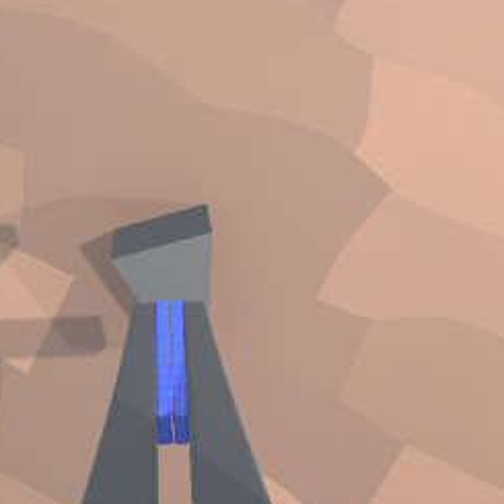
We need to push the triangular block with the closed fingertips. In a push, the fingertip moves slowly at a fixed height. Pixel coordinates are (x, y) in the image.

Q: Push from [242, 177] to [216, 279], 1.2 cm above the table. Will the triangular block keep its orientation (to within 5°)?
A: Yes.
